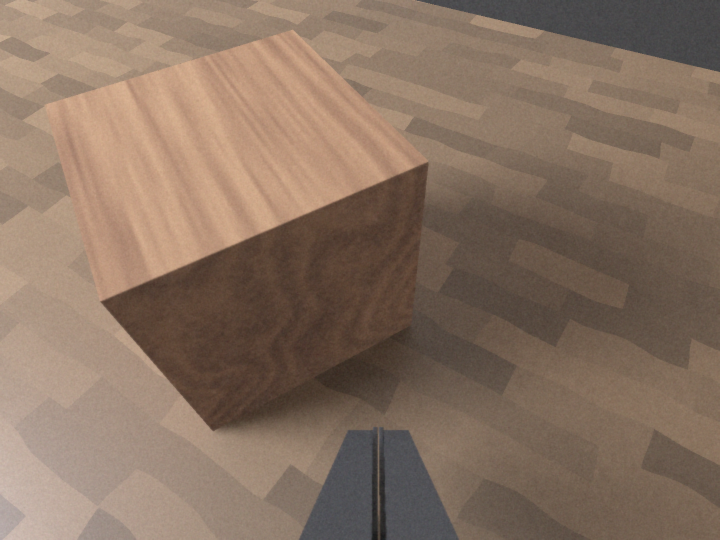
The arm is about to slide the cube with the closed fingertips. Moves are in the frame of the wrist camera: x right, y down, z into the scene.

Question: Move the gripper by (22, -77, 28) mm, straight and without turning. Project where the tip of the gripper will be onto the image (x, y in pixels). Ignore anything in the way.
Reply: (461, 98)

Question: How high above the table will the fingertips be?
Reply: 37 mm

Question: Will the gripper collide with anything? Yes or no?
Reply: Yes

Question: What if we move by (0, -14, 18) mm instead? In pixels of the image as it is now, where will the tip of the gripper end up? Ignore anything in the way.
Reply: (375, 359)
